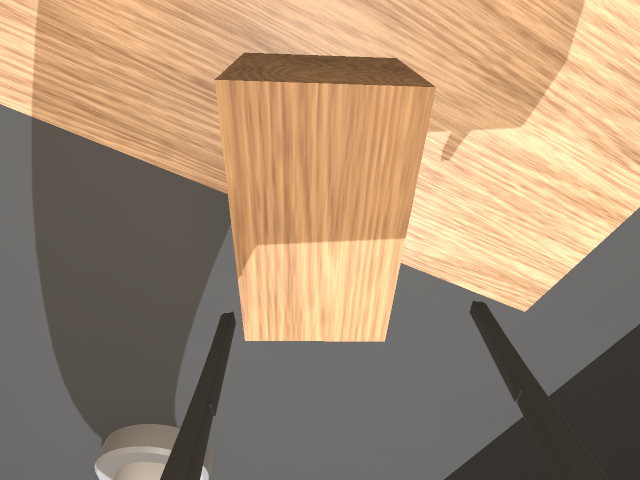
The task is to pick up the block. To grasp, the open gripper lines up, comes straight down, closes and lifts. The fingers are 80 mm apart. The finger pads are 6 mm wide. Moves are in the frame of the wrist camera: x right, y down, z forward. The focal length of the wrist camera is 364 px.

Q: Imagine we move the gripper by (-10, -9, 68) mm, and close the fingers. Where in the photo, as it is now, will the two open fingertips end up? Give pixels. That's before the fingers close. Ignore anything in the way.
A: (245, 271) and (398, 265)

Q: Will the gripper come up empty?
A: No

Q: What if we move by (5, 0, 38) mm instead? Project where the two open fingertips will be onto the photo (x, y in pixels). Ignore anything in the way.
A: (266, 299) and (446, 290)

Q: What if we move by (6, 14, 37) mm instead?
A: (269, 331) and (451, 322)

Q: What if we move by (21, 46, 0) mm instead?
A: (297, 452) and (533, 441)

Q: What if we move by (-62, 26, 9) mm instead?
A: (70, 382) and (289, 372)
